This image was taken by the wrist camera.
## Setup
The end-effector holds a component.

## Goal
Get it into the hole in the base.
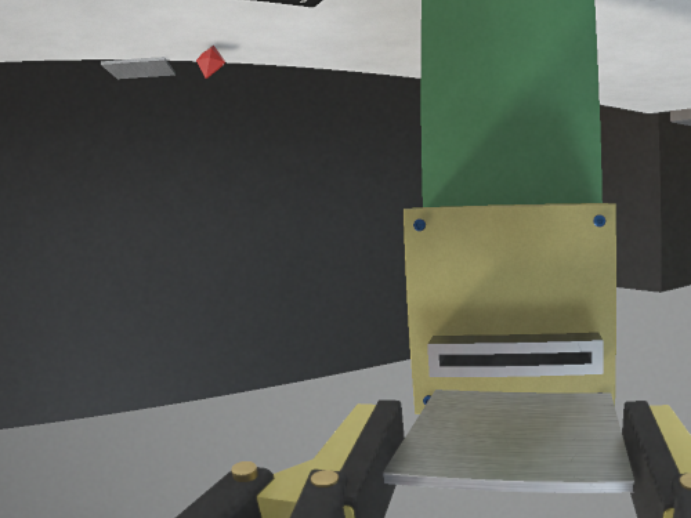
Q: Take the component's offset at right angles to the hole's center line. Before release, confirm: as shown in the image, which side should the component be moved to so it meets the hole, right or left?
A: Left

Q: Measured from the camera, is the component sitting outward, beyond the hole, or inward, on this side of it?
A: Outward

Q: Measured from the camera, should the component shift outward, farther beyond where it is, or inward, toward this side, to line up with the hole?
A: Inward

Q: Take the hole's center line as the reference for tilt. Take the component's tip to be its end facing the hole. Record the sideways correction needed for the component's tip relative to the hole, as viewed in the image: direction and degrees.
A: Left, 3°
